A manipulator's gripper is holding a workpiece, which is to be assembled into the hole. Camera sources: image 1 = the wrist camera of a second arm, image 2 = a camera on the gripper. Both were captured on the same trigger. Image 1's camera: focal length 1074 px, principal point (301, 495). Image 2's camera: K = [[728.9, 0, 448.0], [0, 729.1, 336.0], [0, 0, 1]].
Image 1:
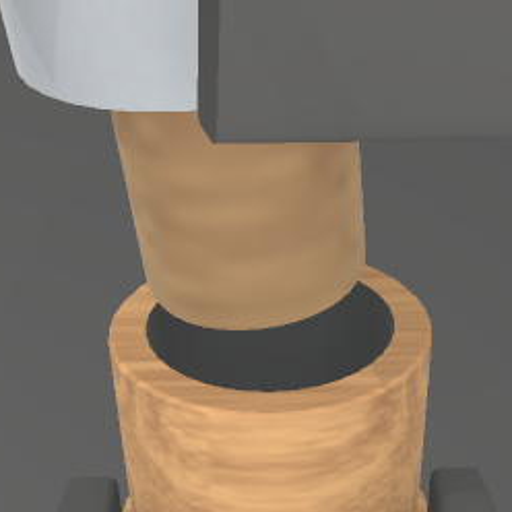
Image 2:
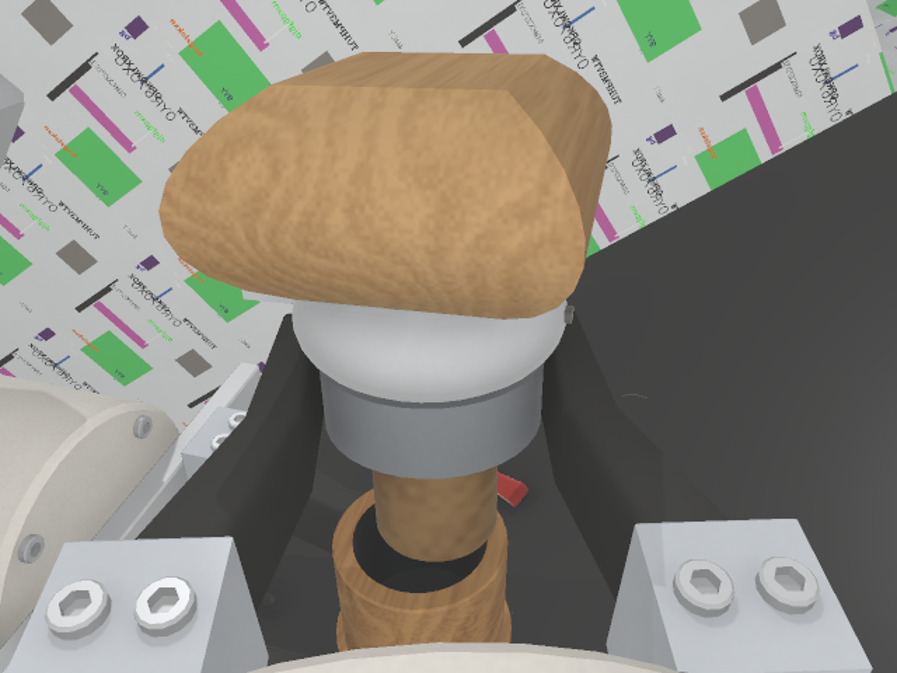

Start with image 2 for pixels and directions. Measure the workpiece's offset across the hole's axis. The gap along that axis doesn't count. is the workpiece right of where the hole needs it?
yes

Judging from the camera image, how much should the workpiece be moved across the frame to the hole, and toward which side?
3 mm toward the left

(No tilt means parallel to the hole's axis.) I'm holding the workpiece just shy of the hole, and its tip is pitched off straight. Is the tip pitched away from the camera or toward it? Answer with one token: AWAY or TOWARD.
TOWARD

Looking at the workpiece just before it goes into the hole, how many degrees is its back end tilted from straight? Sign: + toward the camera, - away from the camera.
-5°

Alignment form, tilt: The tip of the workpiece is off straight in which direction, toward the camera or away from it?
The tip is off straight by 5° toward the camera.
